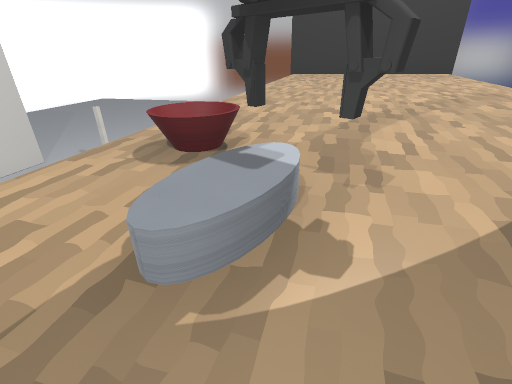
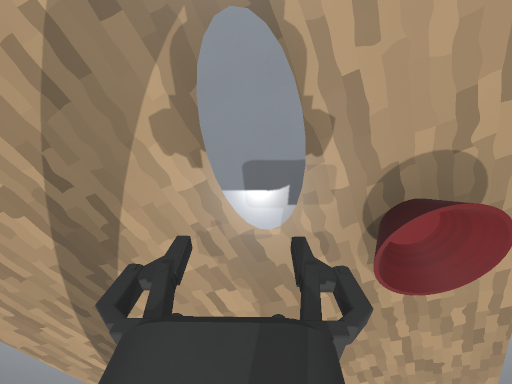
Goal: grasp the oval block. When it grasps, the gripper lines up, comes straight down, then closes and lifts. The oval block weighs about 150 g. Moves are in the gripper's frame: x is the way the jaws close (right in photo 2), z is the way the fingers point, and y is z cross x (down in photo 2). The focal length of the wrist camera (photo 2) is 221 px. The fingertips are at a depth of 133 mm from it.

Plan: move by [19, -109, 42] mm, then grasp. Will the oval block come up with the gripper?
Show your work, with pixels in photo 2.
Open fingertips: [218, 27] and [335, 27]
Their height above the table: 12 mm
Way in: a finger hits the oval block at [213, 36].
Answer: No

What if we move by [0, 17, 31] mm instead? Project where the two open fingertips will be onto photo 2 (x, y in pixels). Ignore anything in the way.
[205, 229] and [284, 229]

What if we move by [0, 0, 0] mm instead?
[191, 242] and [291, 242]

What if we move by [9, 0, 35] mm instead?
[216, 208] and [297, 208]
